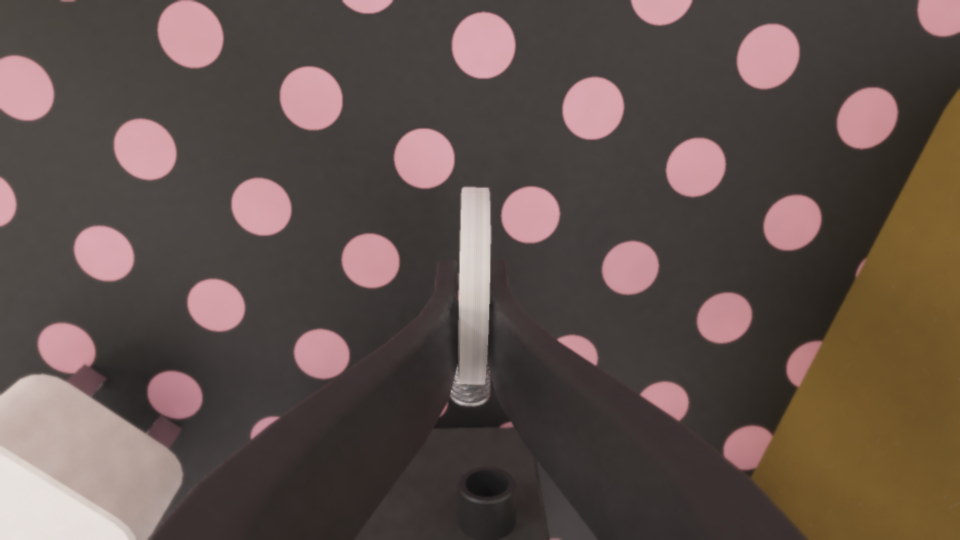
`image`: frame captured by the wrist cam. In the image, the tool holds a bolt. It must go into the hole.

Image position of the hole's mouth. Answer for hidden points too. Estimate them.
(486, 483)
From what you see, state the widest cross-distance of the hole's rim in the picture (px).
43
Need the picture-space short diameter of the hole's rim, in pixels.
27
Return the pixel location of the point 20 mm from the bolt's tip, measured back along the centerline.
(472, 304)
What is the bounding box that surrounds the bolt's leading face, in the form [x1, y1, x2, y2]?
[450, 384, 489, 406]
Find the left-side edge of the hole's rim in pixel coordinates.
(465, 483)
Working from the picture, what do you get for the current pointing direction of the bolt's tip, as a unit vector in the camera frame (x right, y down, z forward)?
[-0.03, 0.92, 0.40]
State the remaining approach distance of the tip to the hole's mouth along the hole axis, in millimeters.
19.6 mm
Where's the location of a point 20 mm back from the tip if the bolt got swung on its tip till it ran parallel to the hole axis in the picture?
(468, 301)
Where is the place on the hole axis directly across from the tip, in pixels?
(486, 398)
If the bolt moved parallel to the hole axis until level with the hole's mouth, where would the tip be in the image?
(470, 479)
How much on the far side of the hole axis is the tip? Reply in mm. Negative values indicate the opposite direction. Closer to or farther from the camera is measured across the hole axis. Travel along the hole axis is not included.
1.4
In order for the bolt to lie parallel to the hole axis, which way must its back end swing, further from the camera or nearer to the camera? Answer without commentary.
Further
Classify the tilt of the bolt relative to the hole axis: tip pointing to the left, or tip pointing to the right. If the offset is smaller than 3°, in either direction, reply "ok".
ok
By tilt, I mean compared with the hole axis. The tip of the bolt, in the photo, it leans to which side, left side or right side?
left
